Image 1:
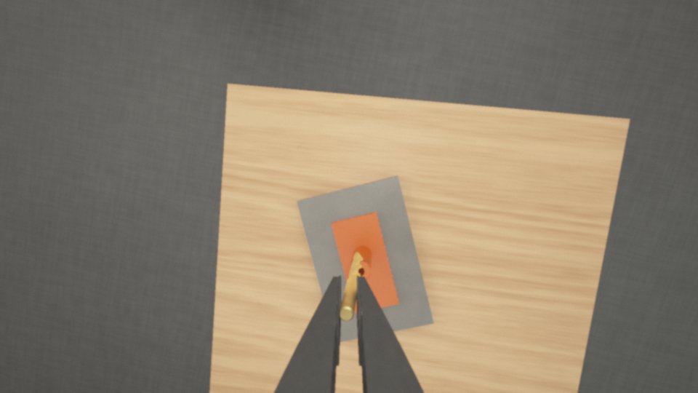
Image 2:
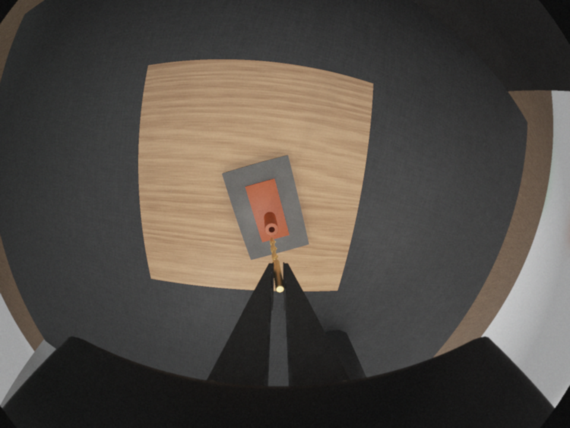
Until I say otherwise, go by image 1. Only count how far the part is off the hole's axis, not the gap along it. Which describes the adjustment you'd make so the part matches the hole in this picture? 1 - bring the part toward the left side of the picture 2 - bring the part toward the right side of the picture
2
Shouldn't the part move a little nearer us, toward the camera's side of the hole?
No
